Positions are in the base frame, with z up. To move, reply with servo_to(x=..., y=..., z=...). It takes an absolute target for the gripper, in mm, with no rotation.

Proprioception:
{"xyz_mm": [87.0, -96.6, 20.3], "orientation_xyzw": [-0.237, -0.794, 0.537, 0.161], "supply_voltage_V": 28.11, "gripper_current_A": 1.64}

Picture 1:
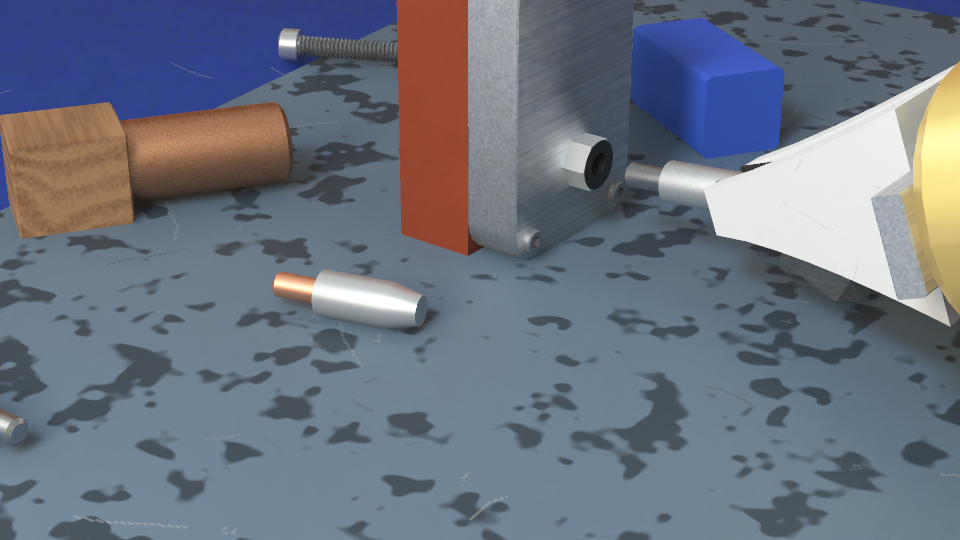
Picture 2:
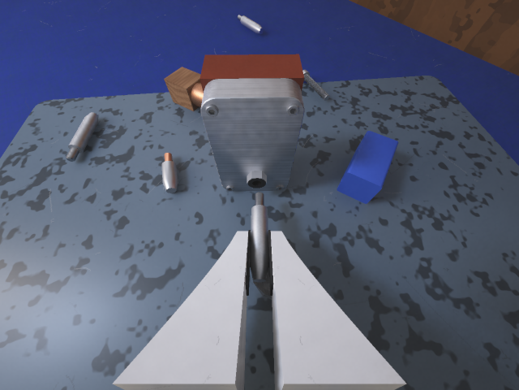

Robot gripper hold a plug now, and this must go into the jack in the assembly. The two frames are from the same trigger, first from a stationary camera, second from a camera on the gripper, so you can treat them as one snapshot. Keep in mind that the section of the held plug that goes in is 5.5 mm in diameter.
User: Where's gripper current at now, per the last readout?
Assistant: 1.64 A
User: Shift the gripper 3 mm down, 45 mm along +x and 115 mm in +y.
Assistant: servo_to(x=132.0, y=18.4, z=17.3)
